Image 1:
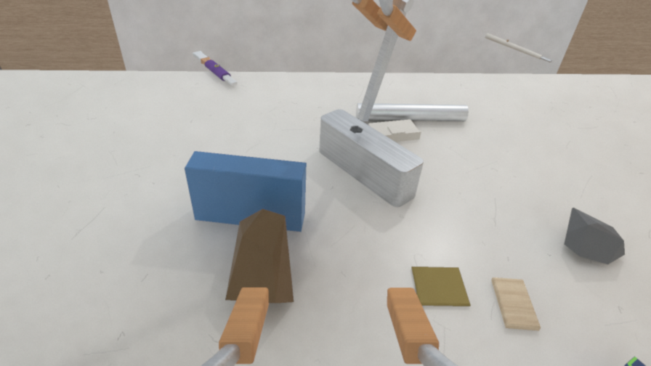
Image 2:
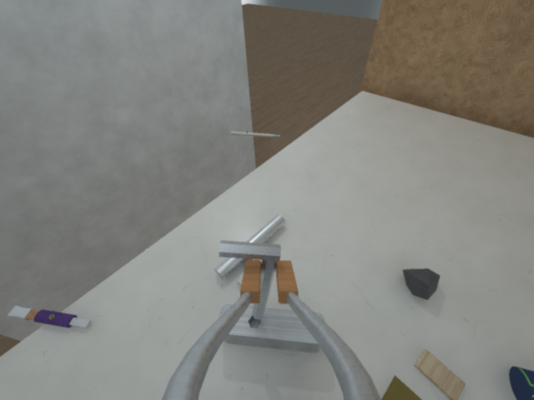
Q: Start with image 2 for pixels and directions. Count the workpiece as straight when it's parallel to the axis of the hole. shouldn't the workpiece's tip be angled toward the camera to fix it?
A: no
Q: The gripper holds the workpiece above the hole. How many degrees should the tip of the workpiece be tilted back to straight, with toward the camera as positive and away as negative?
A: -3°
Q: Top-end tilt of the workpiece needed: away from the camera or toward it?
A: The top end needs tilting 3° toward the camera.
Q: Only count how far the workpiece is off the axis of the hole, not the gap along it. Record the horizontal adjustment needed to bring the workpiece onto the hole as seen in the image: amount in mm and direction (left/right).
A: 3.4 mm left
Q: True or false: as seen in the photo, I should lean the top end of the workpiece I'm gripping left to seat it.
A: True
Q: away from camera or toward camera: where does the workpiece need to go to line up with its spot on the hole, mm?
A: toward camera, 1.4 mm
